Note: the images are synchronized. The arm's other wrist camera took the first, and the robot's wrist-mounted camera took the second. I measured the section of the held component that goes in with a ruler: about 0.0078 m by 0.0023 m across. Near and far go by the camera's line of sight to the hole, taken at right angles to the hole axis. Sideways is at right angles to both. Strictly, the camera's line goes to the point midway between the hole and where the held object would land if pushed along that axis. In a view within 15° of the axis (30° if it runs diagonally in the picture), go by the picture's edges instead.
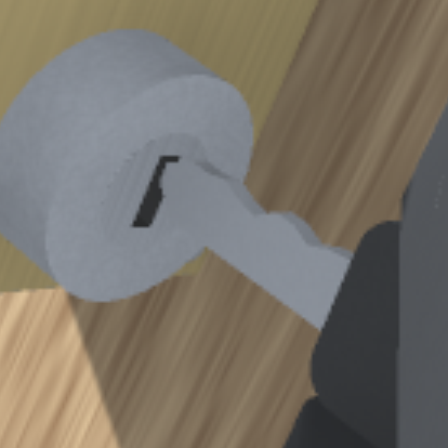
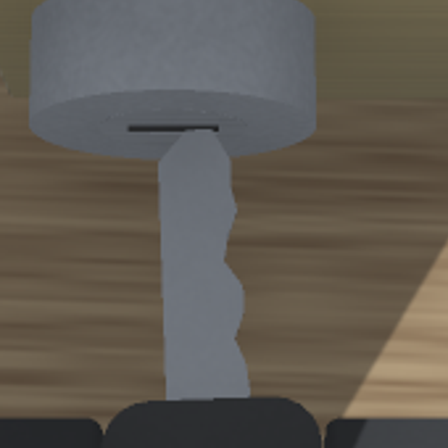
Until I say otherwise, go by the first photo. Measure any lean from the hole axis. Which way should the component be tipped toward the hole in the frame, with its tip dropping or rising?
rising
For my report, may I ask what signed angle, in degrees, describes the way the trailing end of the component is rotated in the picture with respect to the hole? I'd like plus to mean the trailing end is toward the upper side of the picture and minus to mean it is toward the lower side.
+1.6°
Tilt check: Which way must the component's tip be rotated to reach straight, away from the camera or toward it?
The tip must be rotated 1.8° toward the camera.
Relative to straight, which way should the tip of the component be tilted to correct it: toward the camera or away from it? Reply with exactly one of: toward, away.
toward
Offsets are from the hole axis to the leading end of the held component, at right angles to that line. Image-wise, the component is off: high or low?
High
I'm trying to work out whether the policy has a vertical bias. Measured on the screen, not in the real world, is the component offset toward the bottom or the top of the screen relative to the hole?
Top
